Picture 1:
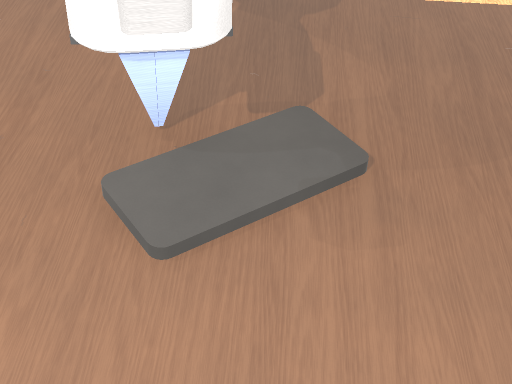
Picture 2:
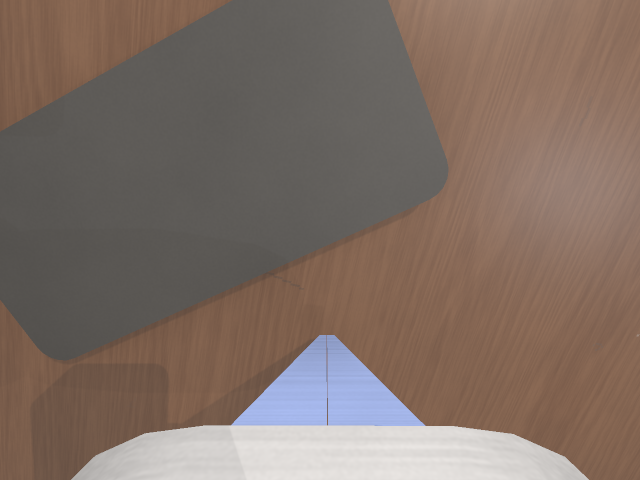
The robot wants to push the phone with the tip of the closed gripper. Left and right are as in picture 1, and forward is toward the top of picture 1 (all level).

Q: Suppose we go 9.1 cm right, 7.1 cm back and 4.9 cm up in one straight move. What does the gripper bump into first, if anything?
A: Nothing
